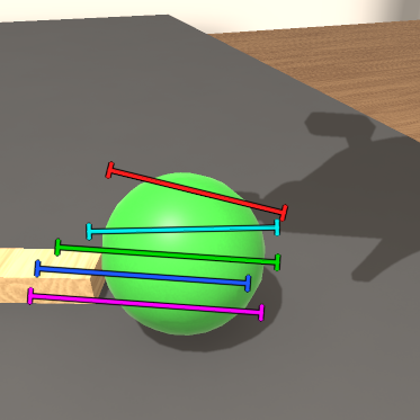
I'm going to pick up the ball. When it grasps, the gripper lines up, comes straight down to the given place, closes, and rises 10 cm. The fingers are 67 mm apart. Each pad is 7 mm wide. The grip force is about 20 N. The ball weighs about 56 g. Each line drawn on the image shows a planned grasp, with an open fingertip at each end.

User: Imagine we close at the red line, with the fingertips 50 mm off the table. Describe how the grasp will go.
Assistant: It slips out of the fingers as they lift.
